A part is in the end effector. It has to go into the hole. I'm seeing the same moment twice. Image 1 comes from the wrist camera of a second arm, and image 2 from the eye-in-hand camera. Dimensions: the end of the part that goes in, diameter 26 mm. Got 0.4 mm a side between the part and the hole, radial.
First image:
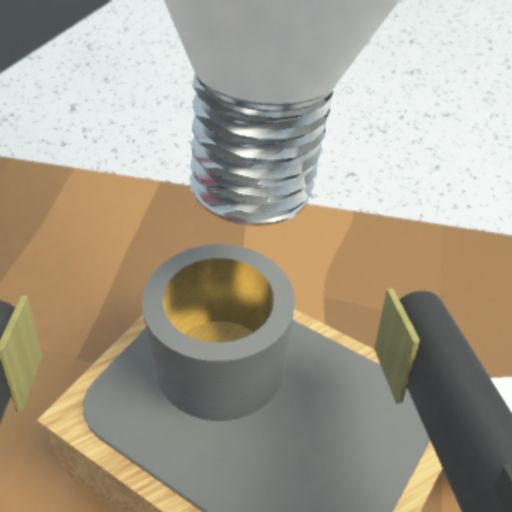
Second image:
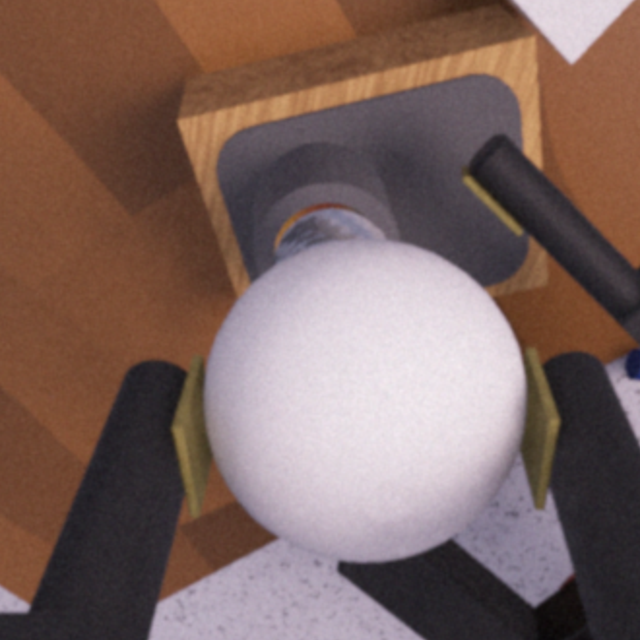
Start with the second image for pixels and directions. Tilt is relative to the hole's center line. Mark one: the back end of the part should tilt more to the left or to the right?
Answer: left

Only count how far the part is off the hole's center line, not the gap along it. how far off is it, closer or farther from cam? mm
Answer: closer, 11 mm

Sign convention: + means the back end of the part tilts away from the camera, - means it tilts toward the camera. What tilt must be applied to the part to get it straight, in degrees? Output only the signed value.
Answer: +4
